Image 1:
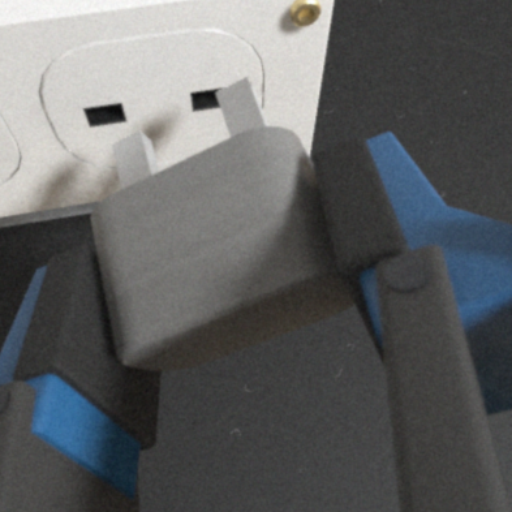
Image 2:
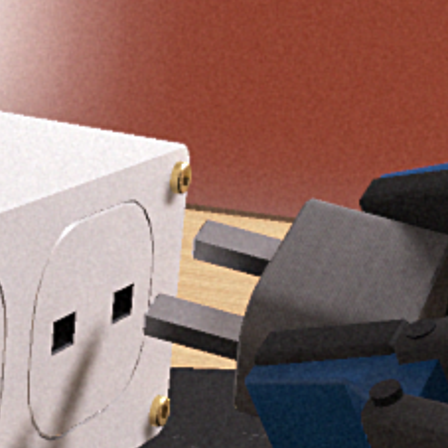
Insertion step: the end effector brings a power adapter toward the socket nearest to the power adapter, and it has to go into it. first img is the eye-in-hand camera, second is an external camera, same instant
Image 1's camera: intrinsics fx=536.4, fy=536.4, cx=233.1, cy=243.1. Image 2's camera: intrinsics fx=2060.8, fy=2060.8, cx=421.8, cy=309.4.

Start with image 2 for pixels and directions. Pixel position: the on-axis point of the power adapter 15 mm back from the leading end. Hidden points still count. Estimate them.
(261,298)
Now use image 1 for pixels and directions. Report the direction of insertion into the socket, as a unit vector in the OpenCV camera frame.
[-0.18, -0.85, 0.50]
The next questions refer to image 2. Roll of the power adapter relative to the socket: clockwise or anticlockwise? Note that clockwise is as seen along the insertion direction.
anticlockwise
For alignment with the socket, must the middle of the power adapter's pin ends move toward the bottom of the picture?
yes
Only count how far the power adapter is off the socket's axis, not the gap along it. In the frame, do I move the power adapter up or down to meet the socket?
down
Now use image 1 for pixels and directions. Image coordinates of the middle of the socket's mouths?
(158,107)
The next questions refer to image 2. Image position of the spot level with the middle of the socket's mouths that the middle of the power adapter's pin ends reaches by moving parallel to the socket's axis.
(109,262)
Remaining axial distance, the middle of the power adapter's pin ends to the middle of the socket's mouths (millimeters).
11.5 mm
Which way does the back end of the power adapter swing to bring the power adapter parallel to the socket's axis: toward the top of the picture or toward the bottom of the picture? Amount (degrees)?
4° up
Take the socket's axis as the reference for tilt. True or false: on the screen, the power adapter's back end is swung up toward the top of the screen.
False
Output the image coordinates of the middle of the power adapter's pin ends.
(174,274)
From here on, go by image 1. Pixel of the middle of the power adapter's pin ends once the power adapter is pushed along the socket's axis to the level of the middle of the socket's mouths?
(173,72)
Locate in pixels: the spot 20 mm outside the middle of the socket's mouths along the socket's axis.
(169,183)
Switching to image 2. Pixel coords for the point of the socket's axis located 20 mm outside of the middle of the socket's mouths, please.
(207,341)
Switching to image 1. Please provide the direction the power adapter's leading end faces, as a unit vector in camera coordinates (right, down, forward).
[-0.27, -0.88, 0.39]
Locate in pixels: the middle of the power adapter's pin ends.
(181,115)
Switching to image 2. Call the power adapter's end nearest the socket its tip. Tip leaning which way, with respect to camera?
Toward the camera.
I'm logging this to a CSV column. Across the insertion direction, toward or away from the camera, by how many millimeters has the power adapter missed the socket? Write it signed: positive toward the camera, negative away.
-1.7
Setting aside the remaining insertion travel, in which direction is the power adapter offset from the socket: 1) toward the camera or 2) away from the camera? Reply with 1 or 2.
2
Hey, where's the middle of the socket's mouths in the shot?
(94,318)
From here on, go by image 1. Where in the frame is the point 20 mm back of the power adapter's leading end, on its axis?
(208,207)
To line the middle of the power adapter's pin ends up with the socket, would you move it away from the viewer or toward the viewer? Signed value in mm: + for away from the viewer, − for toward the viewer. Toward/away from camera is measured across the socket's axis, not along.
8.7
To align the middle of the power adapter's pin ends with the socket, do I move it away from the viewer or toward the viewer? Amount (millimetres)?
8.7 mm away
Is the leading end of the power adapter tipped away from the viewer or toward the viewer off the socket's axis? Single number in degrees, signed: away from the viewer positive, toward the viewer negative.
-6
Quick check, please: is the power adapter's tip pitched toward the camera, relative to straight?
Yes
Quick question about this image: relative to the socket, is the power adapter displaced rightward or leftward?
It's displaced rightward.
